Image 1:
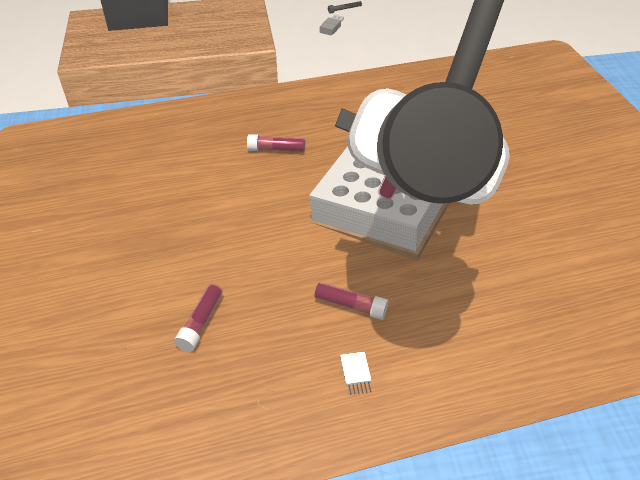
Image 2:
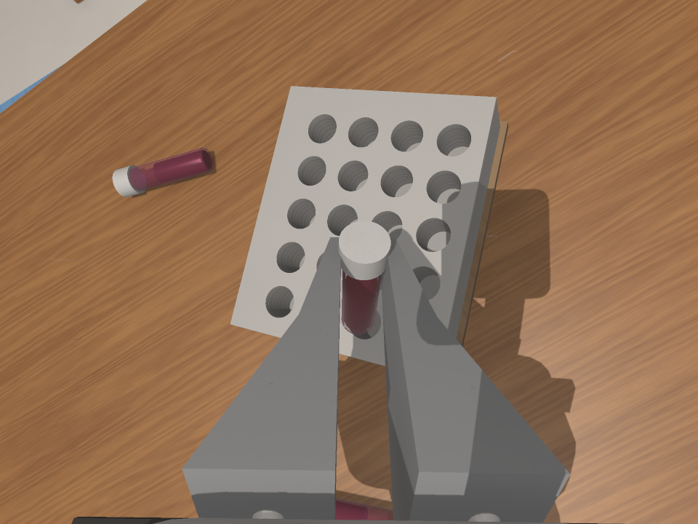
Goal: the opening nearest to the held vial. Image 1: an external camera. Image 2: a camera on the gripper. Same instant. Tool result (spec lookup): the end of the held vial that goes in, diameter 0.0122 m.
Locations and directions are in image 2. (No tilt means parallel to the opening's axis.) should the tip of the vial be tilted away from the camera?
no

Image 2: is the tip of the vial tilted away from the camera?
yes

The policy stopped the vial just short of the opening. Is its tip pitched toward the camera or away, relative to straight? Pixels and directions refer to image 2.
Its tip is pitched away from the camera.

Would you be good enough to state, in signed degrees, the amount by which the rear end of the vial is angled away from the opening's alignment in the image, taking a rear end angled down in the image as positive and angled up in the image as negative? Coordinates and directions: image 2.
-26°
